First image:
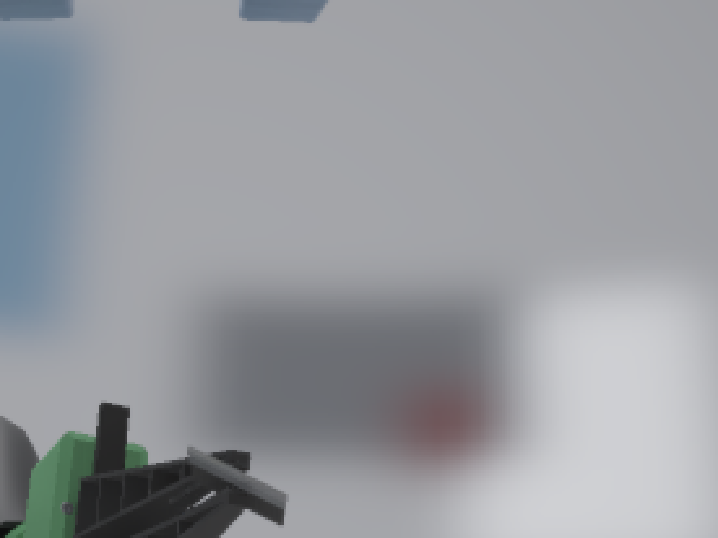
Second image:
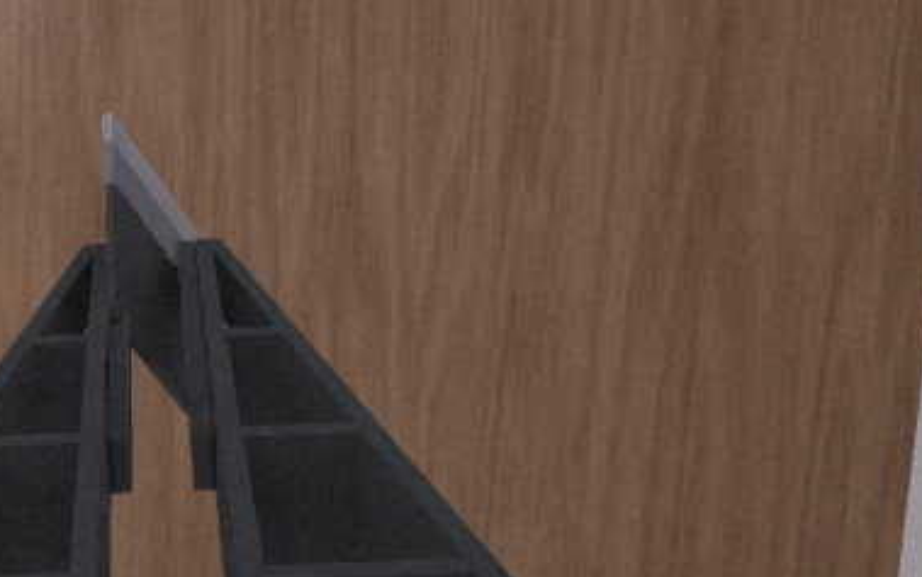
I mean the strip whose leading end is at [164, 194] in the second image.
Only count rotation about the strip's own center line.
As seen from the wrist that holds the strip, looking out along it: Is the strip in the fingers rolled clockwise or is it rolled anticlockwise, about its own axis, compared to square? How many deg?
24.9° anticlockwise
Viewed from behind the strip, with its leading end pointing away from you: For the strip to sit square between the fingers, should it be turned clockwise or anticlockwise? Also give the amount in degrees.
24.9° clockwise
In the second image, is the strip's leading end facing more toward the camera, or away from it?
away
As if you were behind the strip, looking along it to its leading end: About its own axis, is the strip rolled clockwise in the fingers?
no
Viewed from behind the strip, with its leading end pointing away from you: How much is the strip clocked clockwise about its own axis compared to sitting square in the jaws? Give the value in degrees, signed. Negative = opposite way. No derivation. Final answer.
-24.9
